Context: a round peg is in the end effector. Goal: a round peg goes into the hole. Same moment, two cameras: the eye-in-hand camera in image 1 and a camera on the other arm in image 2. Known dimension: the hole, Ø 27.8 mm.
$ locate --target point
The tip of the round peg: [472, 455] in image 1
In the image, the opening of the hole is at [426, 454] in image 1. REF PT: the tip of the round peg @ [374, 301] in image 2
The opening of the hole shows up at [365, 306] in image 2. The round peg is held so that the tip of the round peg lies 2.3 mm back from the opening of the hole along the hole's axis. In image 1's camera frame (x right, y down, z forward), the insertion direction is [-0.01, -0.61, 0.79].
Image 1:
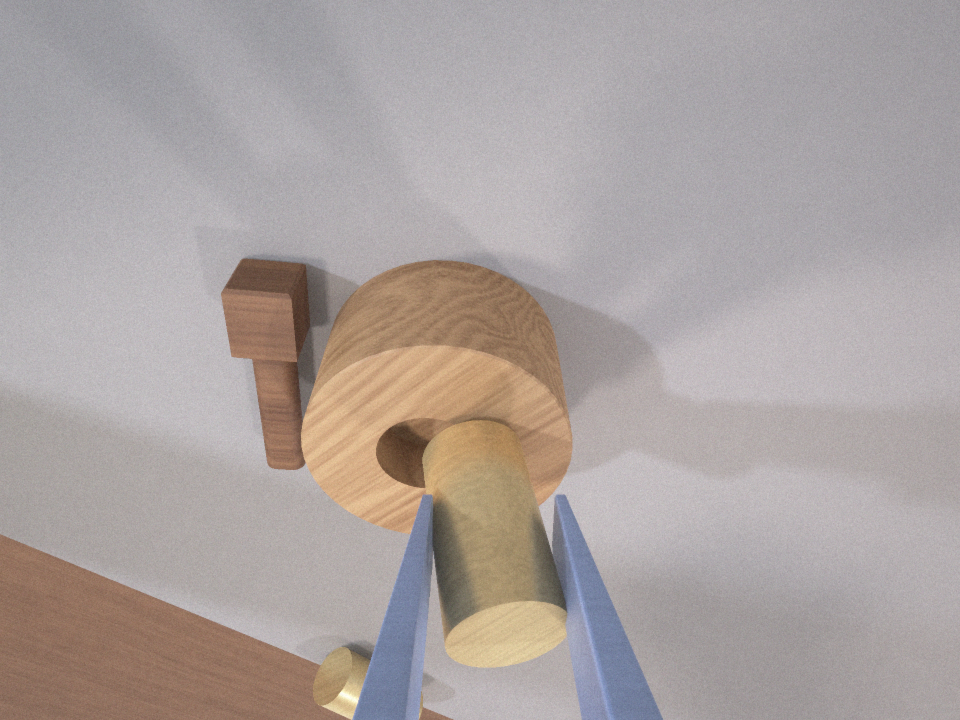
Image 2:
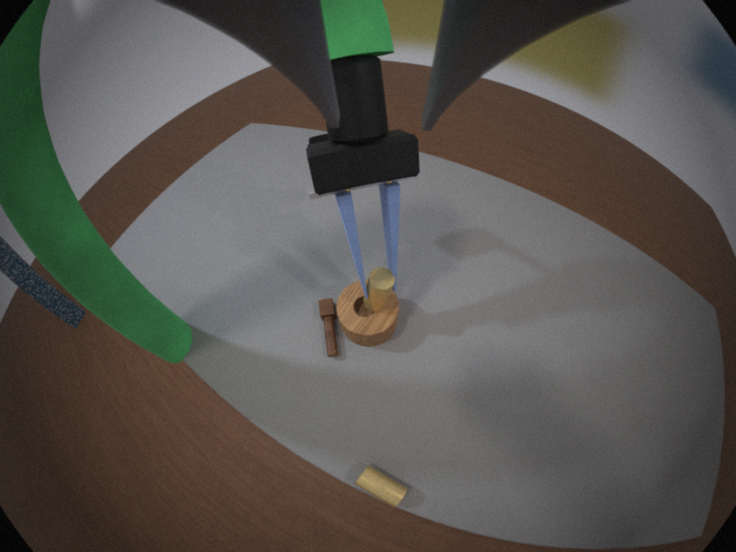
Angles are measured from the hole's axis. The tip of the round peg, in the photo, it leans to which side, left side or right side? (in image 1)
left

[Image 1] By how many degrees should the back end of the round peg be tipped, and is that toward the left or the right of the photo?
9.0°, toward the left.

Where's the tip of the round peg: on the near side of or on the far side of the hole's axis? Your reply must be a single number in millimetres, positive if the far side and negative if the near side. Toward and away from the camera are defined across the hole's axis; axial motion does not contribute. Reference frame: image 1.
-3

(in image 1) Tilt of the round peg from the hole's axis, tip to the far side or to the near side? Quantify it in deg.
near side, 1.4 degrees
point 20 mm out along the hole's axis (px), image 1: [421, 513]
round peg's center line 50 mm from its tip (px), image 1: [508, 632]
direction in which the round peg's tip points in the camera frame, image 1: [-0.17, -0.63, 0.76]
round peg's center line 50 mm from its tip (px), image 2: [381, 278]
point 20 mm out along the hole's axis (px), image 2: [364, 298]
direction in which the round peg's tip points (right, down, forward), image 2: [-0.12, 0.55, 0.83]
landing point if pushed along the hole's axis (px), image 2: [374, 302]
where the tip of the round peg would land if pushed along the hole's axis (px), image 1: [472, 449]
